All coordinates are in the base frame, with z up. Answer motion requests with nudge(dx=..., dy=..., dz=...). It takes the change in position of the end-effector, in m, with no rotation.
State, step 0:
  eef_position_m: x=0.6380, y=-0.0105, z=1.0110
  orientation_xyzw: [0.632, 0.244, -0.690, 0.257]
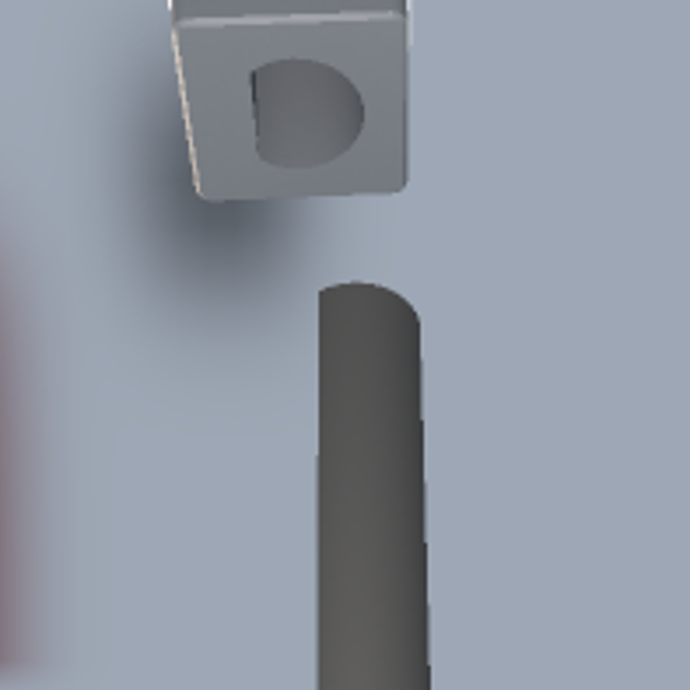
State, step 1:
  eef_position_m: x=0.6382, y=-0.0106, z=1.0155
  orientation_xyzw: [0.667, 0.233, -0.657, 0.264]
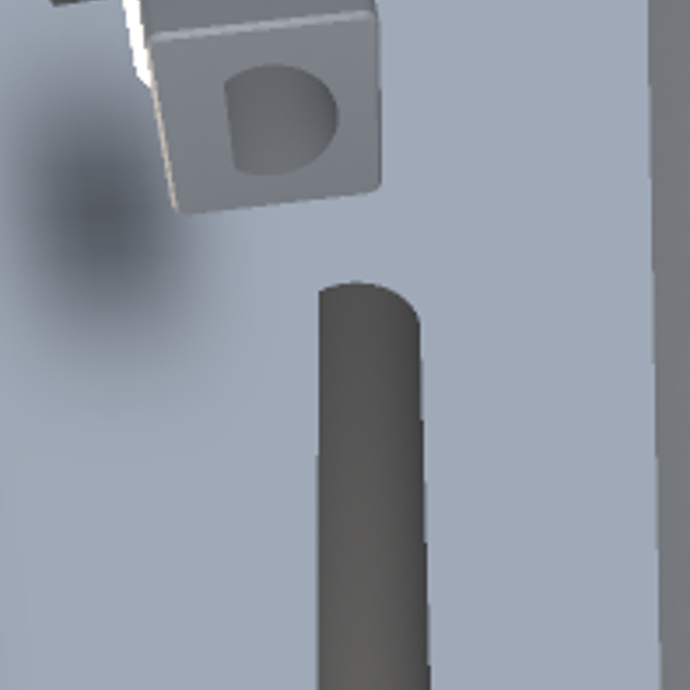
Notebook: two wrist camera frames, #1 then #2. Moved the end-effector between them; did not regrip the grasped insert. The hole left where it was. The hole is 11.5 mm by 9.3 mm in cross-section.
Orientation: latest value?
[0.667, 0.233, -0.657, 0.264]

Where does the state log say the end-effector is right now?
x=0.6382, y=-0.0106, z=1.0155

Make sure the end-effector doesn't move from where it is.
nudge(dx=0.0000, dy=0.0000, dz=0.0000)
